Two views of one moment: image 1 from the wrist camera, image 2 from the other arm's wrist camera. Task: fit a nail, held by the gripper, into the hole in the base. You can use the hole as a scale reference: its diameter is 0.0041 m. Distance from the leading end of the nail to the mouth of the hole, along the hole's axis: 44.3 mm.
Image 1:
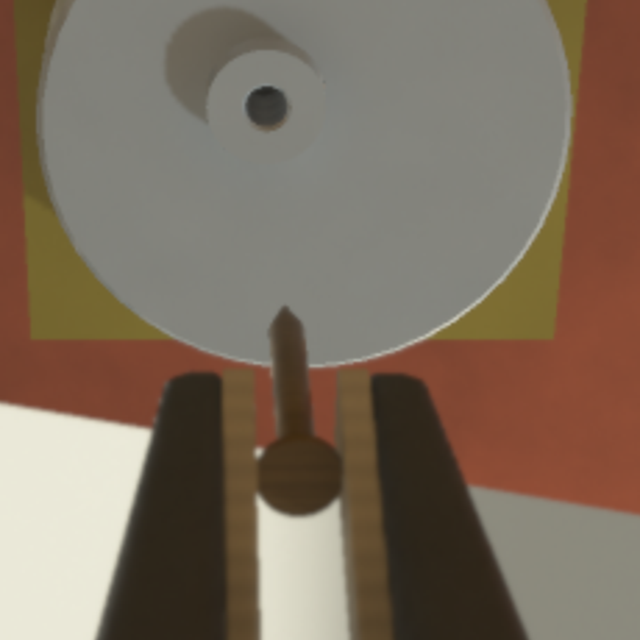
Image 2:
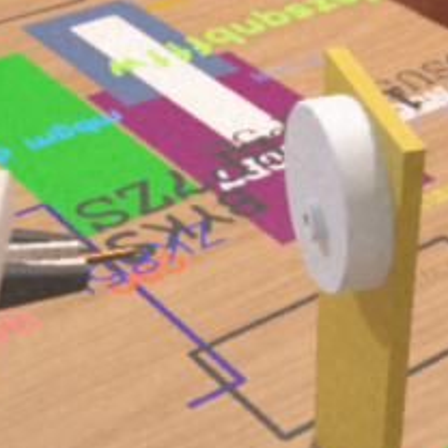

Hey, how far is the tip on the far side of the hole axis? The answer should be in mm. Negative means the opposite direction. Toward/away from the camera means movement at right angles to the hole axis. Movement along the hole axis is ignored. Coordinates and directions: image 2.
0.3
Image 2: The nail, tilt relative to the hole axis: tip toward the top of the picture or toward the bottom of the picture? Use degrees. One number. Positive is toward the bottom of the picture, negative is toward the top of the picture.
0
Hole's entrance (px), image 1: (266, 107)
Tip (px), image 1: (284, 307)
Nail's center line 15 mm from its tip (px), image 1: (292, 399)
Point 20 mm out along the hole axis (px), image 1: (273, 189)
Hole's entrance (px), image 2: (306, 221)
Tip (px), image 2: (144, 250)
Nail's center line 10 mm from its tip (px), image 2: (105, 256)
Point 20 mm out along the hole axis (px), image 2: (234, 233)
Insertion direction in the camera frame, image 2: [0.95, -0.17, 0.28]
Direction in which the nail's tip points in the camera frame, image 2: [0.95, -0.17, 0.28]
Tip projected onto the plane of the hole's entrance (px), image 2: (306, 222)
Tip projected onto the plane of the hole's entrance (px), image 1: (266, 103)
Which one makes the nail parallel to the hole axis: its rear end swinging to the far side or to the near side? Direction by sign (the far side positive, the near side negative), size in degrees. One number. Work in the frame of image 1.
0
